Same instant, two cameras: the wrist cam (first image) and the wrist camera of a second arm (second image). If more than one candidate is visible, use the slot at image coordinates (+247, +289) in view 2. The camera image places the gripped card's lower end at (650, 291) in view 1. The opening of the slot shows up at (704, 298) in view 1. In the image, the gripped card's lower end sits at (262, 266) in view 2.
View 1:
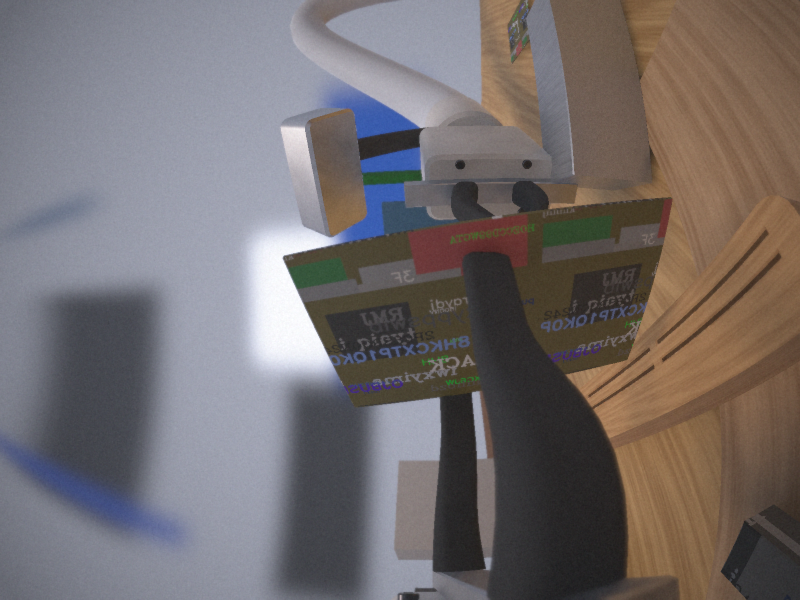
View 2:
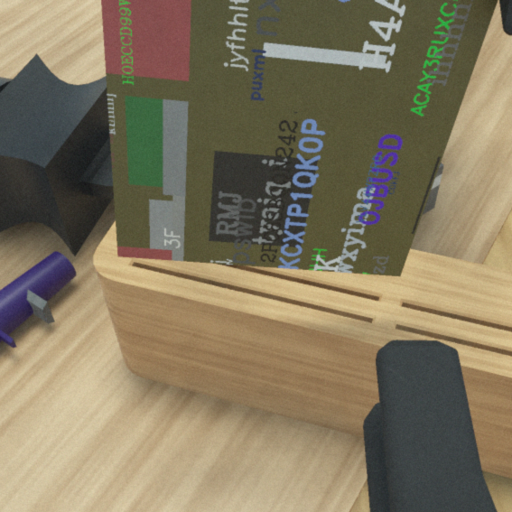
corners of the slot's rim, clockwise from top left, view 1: (762, 232), (764, 236), (658, 343), (657, 339)
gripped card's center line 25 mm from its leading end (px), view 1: (568, 307)
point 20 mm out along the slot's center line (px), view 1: (650, 299)
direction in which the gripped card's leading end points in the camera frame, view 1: [0.98, -0.16, -0.11]
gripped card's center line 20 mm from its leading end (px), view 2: (274, 179)
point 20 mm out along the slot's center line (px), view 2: (243, 219)
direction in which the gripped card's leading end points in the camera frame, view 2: [-0.12, 0.67, 0.73]
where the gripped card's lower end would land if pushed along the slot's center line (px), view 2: (263, 314)
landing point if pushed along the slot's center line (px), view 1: (687, 291)
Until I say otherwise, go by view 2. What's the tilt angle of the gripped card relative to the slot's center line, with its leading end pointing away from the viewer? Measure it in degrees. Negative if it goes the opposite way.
-3.2
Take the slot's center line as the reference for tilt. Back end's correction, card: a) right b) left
b
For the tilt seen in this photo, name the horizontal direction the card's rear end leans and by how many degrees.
Right, 7.8°
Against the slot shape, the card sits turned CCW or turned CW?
CCW
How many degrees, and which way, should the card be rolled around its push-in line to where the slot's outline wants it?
19.3° clockwise.
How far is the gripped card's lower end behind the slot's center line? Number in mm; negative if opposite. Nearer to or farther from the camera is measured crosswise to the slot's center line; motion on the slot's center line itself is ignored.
-7.1
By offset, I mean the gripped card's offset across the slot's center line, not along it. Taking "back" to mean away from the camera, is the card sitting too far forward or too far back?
too far forward
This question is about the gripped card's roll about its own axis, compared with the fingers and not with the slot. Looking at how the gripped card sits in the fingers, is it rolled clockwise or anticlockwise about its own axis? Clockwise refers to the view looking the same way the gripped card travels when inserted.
anticlockwise
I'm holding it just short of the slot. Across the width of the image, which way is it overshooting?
To the right.
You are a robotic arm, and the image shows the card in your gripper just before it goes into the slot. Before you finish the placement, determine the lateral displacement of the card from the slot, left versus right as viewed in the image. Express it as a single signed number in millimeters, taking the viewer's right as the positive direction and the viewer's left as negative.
+3.1 mm
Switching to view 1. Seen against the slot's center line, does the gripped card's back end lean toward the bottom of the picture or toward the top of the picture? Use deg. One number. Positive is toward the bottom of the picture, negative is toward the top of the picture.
8.1
